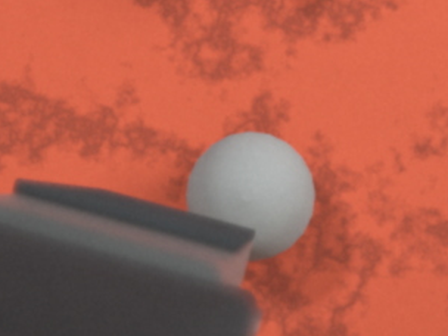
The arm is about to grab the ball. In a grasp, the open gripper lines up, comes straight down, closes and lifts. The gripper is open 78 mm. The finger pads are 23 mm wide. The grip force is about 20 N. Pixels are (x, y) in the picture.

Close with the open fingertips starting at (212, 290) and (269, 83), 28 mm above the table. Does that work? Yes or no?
Yes
